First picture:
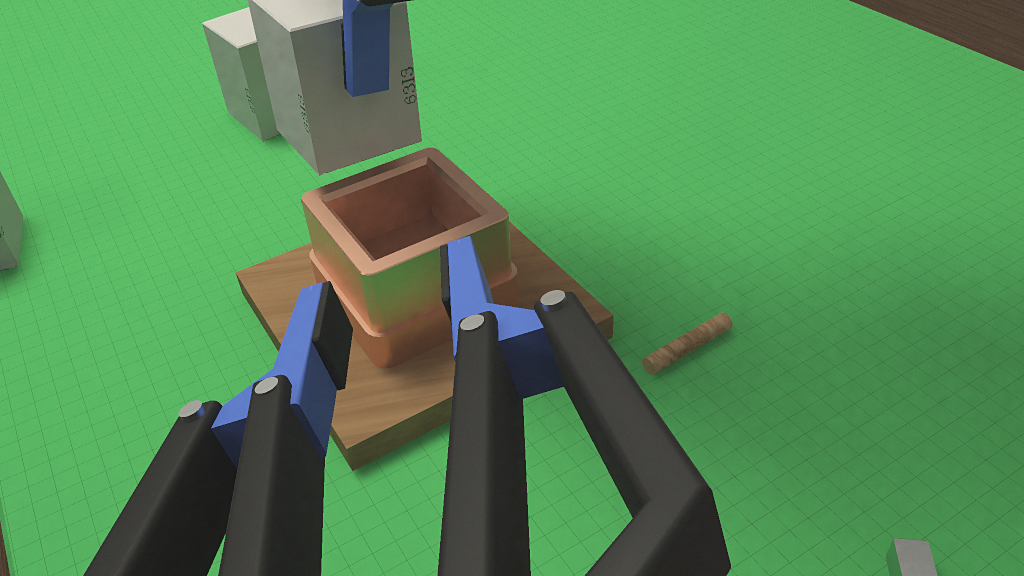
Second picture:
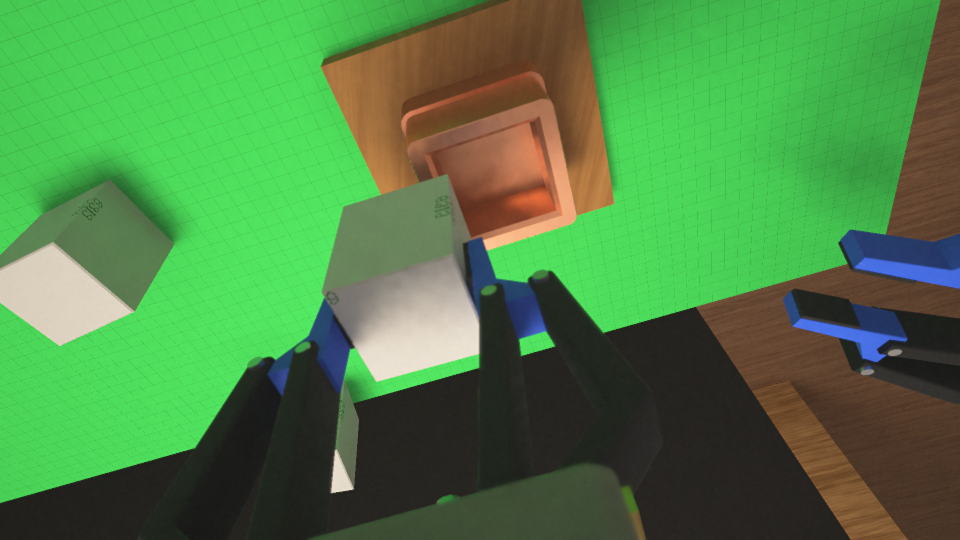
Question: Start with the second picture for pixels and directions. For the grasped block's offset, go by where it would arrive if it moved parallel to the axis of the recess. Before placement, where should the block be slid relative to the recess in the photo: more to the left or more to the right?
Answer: It should be slid more to the right.
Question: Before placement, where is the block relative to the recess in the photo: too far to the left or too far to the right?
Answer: It's too far to the left.
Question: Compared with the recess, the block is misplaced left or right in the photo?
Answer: Left
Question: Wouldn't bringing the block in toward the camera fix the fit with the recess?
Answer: Yes
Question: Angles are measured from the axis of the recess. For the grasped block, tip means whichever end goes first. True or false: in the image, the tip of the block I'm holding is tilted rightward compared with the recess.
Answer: True
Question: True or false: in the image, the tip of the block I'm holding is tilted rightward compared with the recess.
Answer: True
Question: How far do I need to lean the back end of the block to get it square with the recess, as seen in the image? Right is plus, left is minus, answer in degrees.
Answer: 2°
